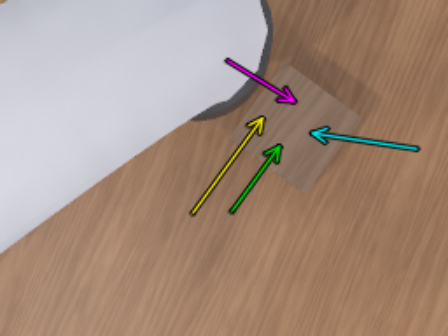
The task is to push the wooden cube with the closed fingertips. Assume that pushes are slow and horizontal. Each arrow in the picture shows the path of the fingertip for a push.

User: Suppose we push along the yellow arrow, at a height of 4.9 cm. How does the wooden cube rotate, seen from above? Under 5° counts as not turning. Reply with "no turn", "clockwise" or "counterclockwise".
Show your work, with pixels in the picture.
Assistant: The push goes from (192, 213) to (262, 118).
In the picture, it goes mostly up.
The center of mass is at (293, 129).
The push's line passes left of the center of mass.
Pushing up, left of the center of mass, turns it clockwise.
Answer: clockwise
